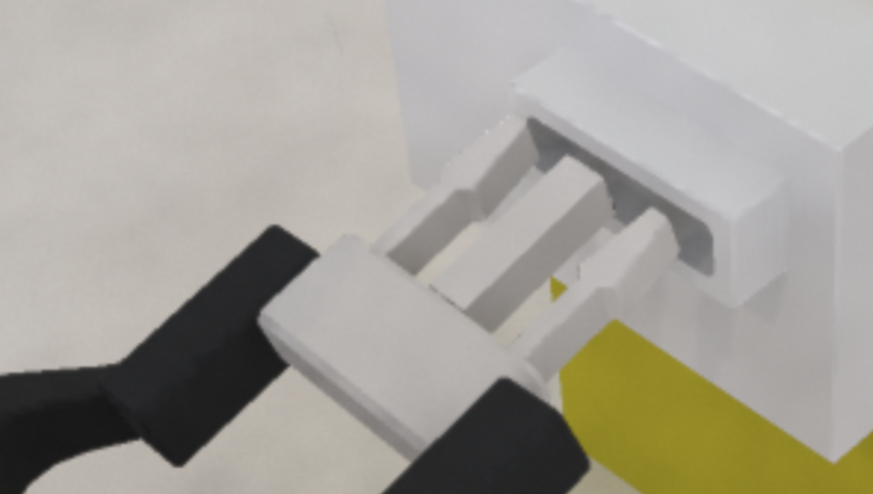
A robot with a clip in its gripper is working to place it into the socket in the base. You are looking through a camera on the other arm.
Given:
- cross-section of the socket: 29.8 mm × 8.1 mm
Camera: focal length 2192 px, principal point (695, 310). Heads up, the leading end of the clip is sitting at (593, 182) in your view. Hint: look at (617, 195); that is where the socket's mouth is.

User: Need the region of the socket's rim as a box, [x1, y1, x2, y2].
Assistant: [524, 111, 714, 281]
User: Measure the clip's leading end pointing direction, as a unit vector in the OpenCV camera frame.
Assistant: [0.68, -0.68, 0.29]
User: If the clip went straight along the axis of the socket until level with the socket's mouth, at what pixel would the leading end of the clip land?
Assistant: (617, 165)
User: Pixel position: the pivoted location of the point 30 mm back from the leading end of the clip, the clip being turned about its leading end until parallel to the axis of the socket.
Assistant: (389, 323)
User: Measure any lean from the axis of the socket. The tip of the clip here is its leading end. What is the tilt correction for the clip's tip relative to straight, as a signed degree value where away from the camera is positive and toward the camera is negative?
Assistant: +12.4°
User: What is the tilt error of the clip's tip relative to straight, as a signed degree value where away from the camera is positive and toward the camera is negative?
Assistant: -12.4°
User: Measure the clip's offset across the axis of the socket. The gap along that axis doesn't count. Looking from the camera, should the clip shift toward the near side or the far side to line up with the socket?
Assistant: Far side
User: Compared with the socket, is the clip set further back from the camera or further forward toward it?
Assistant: Further forward
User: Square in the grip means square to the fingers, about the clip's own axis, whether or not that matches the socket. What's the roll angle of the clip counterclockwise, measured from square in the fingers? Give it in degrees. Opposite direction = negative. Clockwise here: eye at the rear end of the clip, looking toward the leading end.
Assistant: -10.1
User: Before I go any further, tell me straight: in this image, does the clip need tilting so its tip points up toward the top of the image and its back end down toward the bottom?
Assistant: No
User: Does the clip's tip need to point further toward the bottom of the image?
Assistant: Yes
